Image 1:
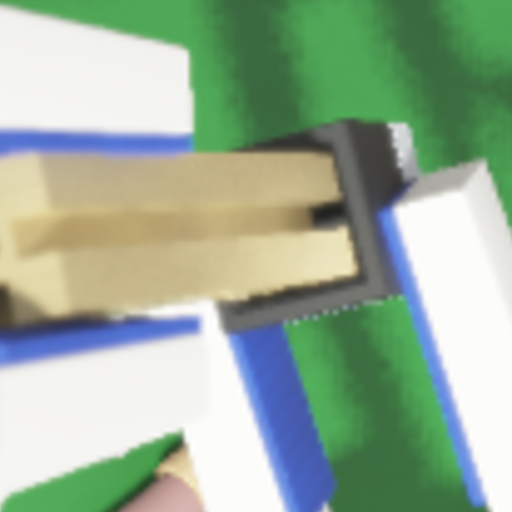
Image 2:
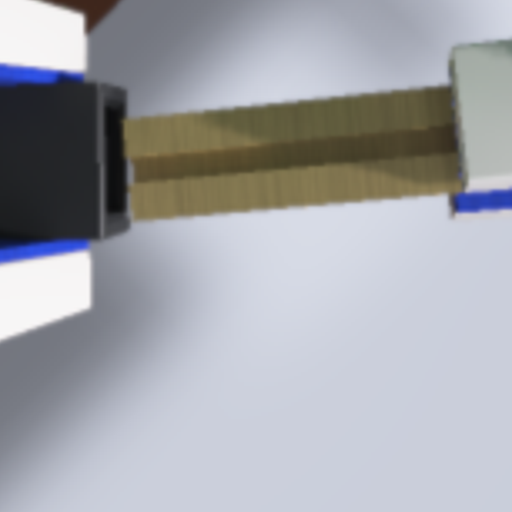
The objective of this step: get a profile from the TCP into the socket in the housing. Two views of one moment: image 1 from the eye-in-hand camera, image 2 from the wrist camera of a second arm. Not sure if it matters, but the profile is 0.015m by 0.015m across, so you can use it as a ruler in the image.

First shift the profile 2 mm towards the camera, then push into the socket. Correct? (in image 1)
No. That move goes the wrong way. Swing the profile's back end 4.4° towards the camera, pivoting on its tip. Turn it 2.1° counterclockwise, as seen from its back end. Shift the profile 2 mm away from the camera. Then guide it straight in.
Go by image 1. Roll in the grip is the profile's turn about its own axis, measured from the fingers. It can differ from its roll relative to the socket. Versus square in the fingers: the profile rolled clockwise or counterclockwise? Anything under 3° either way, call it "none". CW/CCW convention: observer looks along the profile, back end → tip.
counterclockwise
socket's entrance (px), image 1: (281, 229)
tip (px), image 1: (287, 226)
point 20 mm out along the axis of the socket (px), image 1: (227, 233)
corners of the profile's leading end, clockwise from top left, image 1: (221, 180), (331, 154), (356, 273), (245, 297)
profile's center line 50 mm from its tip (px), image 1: (98, 239)
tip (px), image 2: (135, 171)
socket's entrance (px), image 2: (116, 160)
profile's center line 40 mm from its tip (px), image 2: (412, 144)
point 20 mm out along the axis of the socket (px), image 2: (251, 157)
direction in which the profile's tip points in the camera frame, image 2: [-0.97, 0.10, 0.23]
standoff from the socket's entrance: 3 mm
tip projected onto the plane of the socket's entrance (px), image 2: (116, 172)
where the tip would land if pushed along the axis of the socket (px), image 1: (294, 226)
